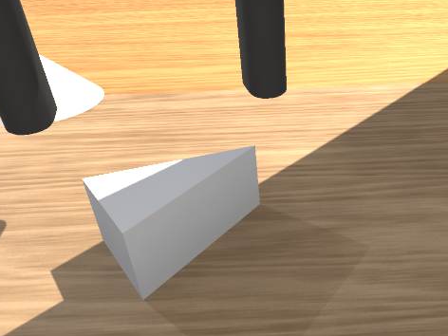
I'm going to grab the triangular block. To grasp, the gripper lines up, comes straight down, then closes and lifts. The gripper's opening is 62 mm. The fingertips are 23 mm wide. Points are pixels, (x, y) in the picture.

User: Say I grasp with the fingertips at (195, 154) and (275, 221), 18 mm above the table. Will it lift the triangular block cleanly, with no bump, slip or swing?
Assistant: Yes
